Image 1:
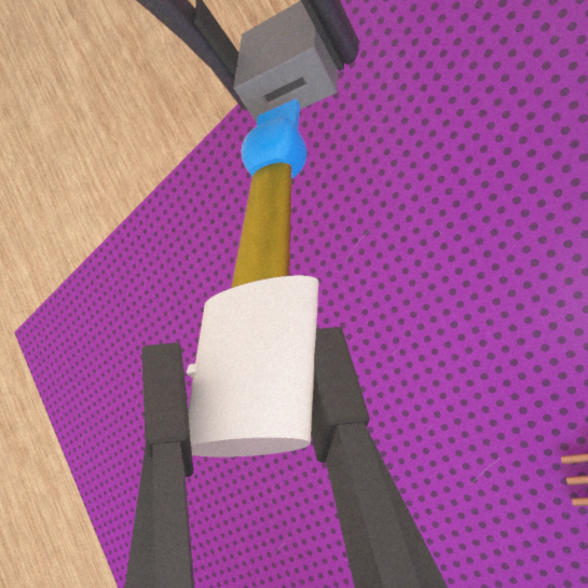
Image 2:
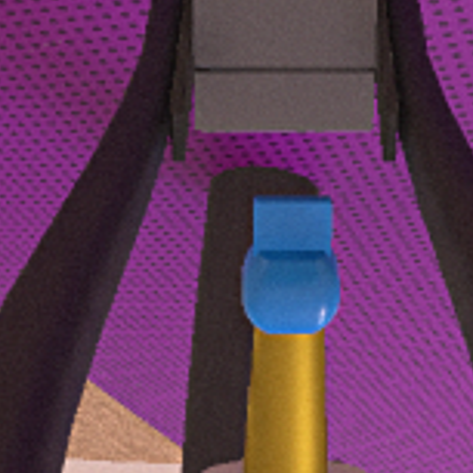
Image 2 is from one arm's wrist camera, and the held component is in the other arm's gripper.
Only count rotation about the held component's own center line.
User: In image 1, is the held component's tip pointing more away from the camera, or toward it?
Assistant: away
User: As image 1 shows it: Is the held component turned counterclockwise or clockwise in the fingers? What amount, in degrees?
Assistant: counterclockwise, 32°
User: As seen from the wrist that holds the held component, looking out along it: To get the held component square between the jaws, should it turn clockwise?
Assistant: yes
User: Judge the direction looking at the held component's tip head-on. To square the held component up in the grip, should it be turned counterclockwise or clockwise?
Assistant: counterclockwise
